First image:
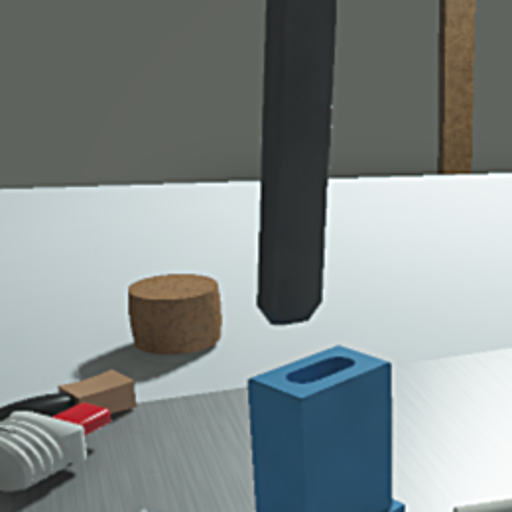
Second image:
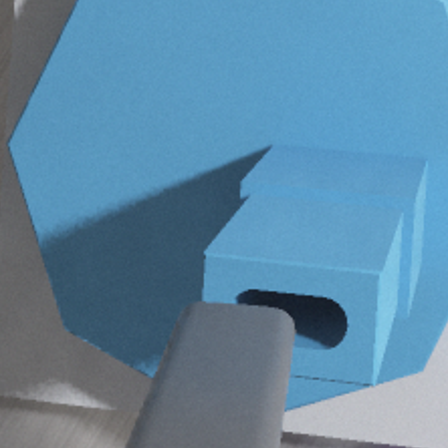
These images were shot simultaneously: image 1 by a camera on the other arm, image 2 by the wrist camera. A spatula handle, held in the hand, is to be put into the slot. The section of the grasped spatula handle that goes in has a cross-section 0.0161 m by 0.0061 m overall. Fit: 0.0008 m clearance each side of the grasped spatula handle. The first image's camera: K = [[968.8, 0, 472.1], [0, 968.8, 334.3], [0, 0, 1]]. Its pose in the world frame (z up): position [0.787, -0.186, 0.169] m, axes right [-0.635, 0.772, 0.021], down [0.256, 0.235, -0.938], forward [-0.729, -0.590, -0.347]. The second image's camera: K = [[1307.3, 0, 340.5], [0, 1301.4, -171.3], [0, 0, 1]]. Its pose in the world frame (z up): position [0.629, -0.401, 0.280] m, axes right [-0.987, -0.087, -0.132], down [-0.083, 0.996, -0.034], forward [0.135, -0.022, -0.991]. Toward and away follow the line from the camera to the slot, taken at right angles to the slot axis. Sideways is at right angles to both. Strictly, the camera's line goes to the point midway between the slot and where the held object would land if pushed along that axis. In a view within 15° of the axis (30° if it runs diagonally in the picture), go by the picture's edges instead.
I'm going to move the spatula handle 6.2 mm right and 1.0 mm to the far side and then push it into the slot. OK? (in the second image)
Not yet. Swing the spatula handle's back end 6° left and 4° to the far side, pivoting on its leading end. Then make that move, and slide it straight in.
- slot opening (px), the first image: (321, 369)
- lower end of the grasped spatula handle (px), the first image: (289, 322)
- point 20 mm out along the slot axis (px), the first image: (318, 281)
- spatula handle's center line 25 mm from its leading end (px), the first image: (294, 203)
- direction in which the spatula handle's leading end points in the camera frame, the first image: [-0.09, 0.96, 0.25]
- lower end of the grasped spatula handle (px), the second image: (238, 317)
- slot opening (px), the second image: (288, 319)
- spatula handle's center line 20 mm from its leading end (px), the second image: (224, 372)
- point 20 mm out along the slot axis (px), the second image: (261, 370)
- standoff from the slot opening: 11.5 mm
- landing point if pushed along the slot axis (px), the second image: (255, 291)
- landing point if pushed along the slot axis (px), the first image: (291, 372)
